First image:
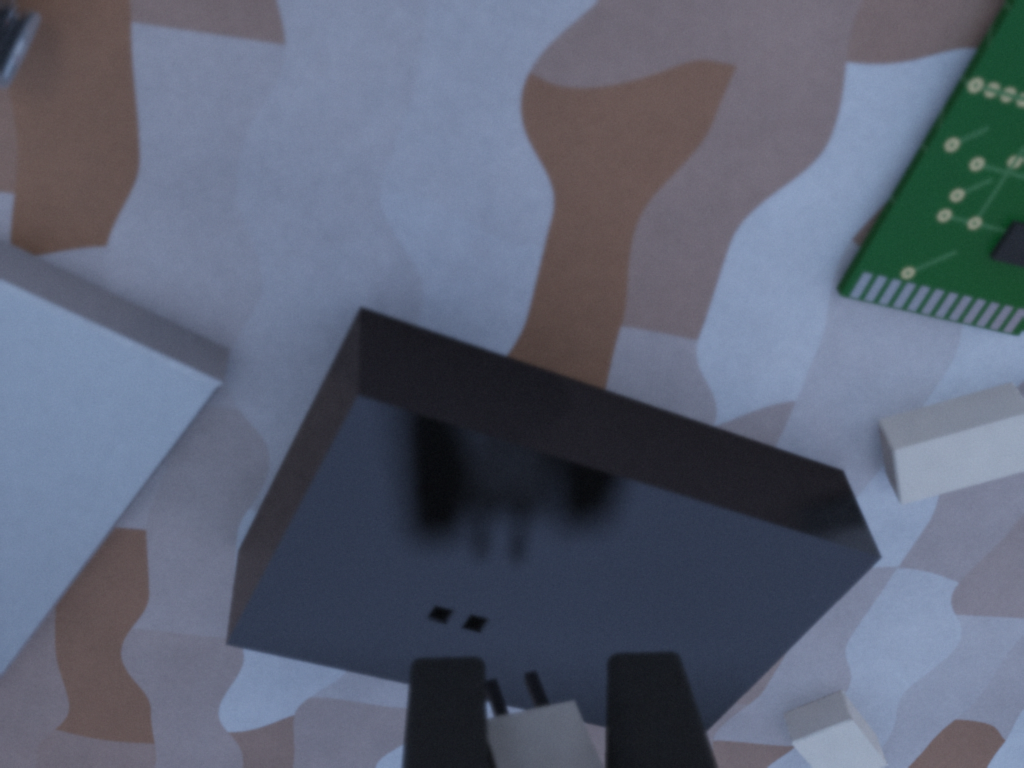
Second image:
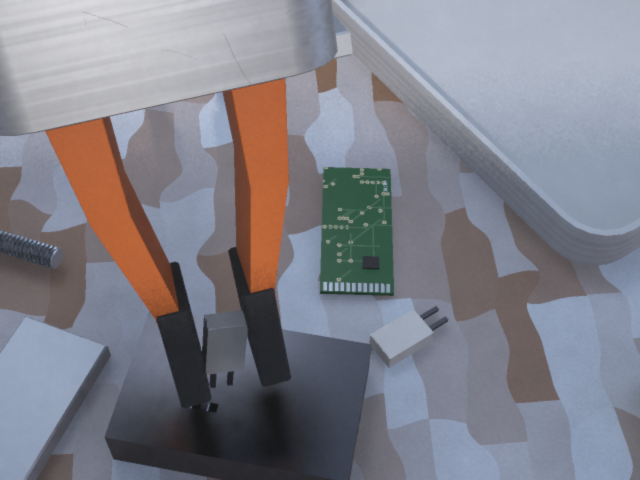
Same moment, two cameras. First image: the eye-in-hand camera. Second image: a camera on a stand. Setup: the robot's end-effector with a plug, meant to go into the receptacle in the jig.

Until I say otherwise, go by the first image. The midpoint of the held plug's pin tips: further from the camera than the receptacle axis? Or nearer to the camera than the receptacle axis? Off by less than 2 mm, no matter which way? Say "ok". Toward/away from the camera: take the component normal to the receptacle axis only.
ok

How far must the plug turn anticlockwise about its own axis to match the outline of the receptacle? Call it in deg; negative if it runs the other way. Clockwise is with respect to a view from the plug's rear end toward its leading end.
-26

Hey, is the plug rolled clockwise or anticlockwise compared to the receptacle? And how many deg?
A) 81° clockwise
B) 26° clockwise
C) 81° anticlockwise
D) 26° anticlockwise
D

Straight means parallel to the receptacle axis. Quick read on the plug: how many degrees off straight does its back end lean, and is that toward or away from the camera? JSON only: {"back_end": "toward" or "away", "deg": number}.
{"back_end": "toward", "deg": 12}

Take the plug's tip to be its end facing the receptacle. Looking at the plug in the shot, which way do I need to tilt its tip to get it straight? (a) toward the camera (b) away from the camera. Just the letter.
a

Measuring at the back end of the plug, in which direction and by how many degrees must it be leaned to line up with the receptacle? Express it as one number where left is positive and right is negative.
+10°

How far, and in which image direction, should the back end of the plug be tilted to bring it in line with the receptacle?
10° to the left
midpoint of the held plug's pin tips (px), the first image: [510, 680]
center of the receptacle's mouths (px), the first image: [458, 619]
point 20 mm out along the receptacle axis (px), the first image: [467, 756]
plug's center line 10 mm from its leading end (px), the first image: [532, 737]
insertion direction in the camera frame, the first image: [-0.09, -0.64, 0.76]
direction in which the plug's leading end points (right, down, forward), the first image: [-0.25, -0.45, 0.86]
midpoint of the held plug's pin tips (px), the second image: [221, 384]
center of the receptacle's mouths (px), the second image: [204, 406]
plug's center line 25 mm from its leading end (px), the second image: [225, 323]
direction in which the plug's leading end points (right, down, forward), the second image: [-0.12, 0.78, 0.62]
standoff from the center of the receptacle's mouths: 10.1 mm
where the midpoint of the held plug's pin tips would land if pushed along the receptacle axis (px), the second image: [223, 400]
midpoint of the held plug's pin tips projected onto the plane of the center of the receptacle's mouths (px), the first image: [504, 615]

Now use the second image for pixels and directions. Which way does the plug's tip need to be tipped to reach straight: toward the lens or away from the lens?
Away from the lens, by 13°.

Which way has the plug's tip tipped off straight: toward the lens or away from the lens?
Toward the lens, by 13°.
